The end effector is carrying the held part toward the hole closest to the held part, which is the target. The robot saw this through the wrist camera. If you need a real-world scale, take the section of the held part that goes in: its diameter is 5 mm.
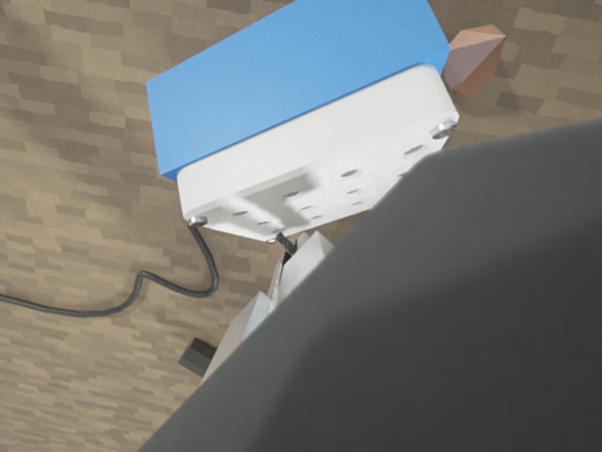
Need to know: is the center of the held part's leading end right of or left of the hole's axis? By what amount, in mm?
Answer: left, 1.1 mm
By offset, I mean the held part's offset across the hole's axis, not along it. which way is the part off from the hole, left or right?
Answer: left
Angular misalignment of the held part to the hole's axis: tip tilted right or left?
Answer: left
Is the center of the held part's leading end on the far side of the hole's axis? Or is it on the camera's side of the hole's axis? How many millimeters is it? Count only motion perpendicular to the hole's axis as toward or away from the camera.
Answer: Hard to tell from this view: probably between 4.0 mm to the camera's side and 6.0 mm to the far side. A closer look or another angle would help.
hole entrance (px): [279, 230]
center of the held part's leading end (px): [278, 235]
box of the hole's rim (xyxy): [273, 228, 284, 232]
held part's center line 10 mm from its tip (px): [291, 248]
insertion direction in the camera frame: [-0.26, -0.94, 0.22]
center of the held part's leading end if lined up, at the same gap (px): [280, 234]
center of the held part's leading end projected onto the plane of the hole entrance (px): [277, 231]
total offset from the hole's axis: 1.1 mm
